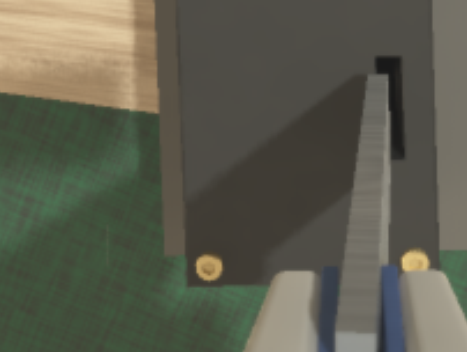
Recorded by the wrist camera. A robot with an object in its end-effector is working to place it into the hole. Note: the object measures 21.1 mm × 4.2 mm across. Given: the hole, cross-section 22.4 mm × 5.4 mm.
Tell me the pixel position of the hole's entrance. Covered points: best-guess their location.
(390, 108)
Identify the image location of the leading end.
(379, 124)
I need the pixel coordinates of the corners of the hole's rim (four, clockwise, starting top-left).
(375, 57), (401, 56), (404, 159), (379, 160)
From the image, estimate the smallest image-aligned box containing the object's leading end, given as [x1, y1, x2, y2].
[368, 73, 390, 175]
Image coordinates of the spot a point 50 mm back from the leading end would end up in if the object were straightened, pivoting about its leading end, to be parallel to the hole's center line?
(390, 248)
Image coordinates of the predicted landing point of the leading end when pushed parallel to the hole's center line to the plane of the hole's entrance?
(377, 110)
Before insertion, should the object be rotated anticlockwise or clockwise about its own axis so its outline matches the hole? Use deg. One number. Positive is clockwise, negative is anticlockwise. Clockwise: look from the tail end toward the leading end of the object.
-0.6
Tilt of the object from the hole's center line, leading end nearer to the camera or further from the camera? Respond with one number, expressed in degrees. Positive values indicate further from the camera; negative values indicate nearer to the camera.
2.5
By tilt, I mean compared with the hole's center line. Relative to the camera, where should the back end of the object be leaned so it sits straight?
Away from the camera
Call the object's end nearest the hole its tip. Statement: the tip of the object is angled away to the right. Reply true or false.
true
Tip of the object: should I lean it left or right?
Left.
